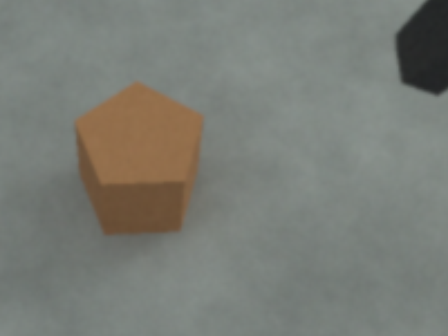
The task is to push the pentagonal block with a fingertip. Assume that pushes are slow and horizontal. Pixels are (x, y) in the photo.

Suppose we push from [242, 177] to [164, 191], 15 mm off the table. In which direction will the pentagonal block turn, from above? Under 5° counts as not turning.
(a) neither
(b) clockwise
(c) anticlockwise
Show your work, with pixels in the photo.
In the photo, it goes mostly left.
The center of mass is at [139, 163]. Projected to the push's height, it's at [139, 170].
The push's line passes below the center of mass.
Pushing left, below the center of mass, turns it clockwise.
Answer: b
